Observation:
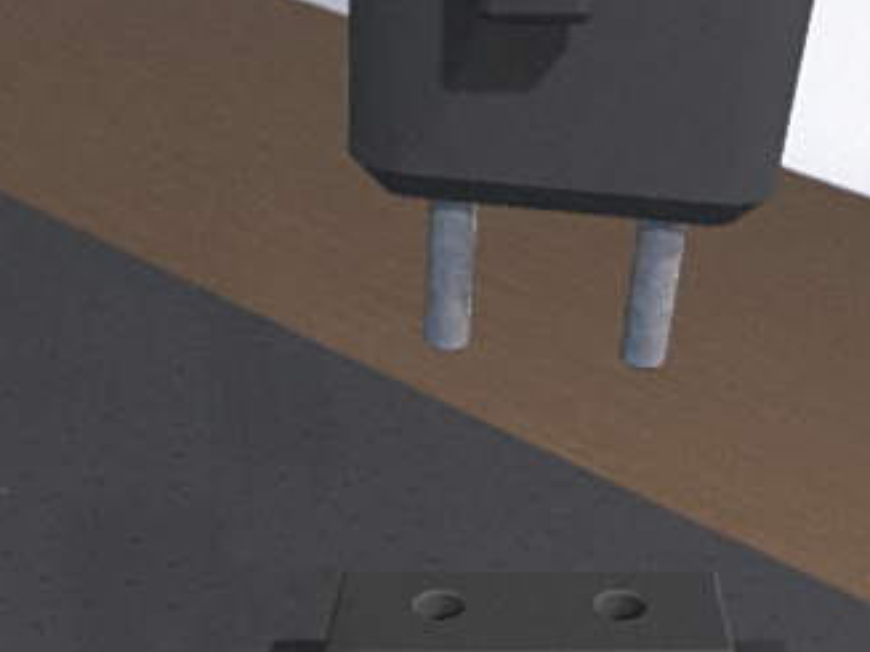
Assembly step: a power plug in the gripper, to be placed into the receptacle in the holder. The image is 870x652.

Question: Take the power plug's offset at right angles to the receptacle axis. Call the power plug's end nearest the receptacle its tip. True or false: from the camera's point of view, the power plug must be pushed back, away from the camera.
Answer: False

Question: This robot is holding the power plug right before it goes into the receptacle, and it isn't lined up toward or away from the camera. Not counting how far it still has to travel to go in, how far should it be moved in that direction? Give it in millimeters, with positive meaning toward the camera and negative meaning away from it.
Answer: +5 mm

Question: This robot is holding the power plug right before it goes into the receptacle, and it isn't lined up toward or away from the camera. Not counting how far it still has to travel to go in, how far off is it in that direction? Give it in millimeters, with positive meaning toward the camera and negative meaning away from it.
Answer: -5 mm

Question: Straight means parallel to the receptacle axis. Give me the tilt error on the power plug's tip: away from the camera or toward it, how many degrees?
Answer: Away from the camera, 2.8°

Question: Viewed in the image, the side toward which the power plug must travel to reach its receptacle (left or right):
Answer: Left

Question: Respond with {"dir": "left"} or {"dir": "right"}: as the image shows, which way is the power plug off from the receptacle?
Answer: {"dir": "right"}

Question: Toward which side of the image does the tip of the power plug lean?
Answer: Left

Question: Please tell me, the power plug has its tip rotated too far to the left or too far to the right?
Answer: Too far to the left.

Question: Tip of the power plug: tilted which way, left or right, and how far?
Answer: 5.0° to the left
